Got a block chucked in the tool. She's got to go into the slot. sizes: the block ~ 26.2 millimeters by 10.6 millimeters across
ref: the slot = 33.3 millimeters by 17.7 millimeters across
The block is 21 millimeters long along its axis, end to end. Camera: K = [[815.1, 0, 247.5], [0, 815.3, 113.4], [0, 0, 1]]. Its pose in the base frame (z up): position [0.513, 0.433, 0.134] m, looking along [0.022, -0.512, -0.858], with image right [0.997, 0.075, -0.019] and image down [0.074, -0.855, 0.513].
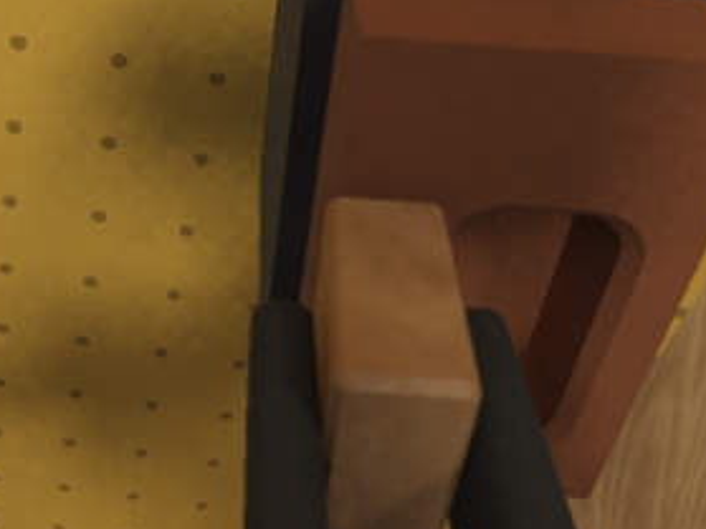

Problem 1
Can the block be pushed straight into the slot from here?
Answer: No. Tilt the block's tail end 3° right, pivoting on its leading end. Roll it 2° clockwise, as seen from its tail end. Move the block 12.5 mm right and 12.2 mm to the far side. Then push it straight in.
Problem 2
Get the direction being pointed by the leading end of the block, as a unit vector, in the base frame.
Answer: [0.05, 0.03, -1.00]
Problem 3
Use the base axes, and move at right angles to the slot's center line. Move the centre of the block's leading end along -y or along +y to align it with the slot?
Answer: -y
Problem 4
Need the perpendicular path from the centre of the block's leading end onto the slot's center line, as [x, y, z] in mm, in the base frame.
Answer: [16.1, -6.8, 0.0]
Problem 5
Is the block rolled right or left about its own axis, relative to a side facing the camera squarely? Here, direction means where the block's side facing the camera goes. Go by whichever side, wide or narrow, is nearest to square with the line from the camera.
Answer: right
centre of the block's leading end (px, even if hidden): (369, 299)
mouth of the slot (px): (508, 345)
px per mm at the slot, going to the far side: 6.6
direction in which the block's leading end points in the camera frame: [0.07, -0.53, 0.84]
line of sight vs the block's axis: 45°
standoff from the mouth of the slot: 1.7 mm
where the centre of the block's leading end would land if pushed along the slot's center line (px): (367, 287)
